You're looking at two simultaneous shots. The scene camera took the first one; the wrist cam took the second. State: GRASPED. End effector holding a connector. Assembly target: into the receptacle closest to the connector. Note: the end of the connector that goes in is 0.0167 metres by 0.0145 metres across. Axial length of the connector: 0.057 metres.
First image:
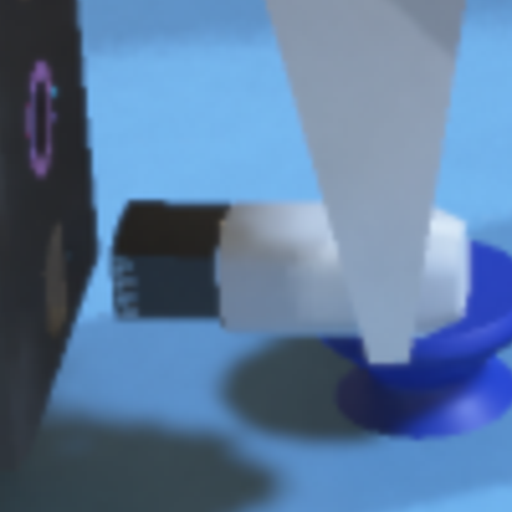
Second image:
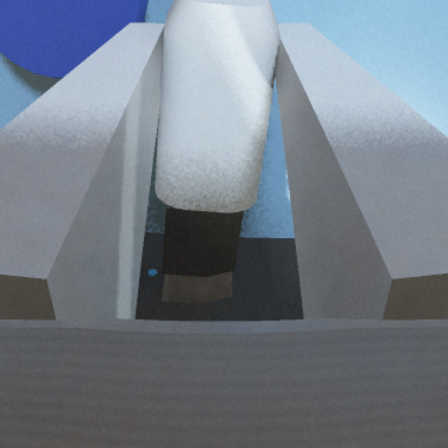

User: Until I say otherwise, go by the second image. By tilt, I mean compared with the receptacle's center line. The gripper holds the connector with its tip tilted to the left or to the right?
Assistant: The tip is tilted to the left.
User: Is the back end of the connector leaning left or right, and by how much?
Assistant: Right, 3°
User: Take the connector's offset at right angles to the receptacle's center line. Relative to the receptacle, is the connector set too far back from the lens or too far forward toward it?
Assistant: Too far forward toward the lens, 3 mm.
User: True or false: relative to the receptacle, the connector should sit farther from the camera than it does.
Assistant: True
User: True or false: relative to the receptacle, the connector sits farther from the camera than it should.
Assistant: False
